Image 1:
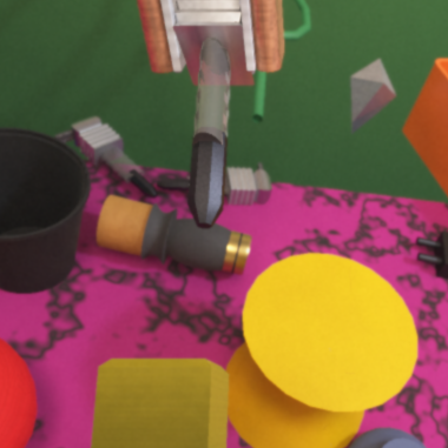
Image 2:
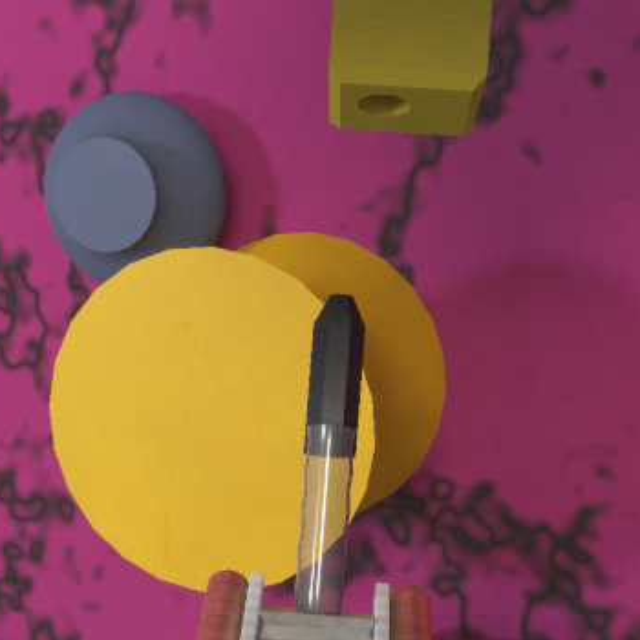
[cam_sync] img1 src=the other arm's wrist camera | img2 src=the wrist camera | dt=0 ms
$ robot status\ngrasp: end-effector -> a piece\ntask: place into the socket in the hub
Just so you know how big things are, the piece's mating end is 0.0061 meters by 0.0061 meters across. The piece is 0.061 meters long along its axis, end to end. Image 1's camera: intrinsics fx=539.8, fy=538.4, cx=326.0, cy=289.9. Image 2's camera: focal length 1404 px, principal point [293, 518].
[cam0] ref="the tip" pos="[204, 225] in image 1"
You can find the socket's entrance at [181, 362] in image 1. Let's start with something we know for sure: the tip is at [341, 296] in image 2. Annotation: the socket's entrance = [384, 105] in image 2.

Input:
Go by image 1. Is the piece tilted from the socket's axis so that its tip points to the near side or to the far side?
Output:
Near side
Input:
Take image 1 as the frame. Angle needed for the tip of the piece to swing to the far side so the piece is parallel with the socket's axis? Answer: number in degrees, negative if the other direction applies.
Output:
4
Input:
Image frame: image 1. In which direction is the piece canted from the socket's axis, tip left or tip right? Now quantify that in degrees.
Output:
Left, 1 degree
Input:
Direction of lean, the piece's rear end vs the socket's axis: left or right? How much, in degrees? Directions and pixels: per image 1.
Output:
Right, 1 degree
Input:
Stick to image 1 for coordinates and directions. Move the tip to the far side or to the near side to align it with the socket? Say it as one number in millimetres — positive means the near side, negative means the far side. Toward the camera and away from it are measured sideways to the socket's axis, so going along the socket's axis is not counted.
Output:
-3
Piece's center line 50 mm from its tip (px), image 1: [219, 6]
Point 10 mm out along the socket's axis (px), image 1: [184, 306]
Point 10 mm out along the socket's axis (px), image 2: [378, 185]
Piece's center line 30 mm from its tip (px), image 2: [322, 552]
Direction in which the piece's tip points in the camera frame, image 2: [0.08, -1.00, 0.03]
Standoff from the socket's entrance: 24 mm
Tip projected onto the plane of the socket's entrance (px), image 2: [357, 95]
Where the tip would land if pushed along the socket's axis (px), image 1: [197, 360]
